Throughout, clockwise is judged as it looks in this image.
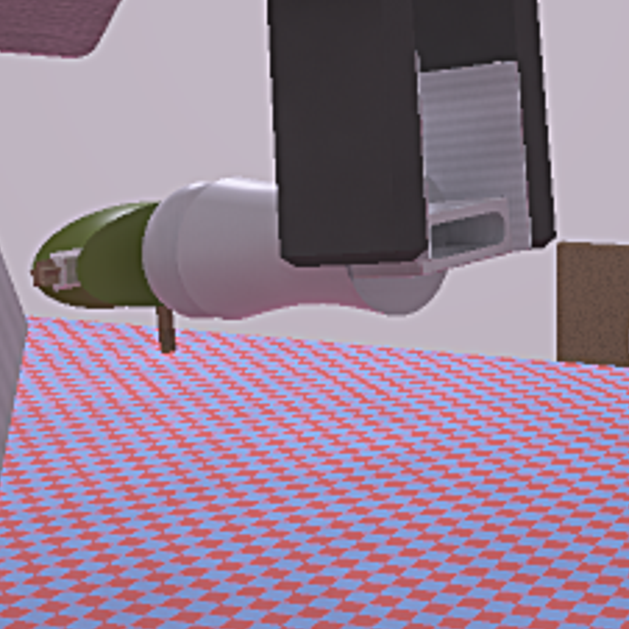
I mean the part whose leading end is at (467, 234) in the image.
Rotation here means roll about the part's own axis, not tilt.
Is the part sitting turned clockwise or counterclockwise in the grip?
counterclockwise
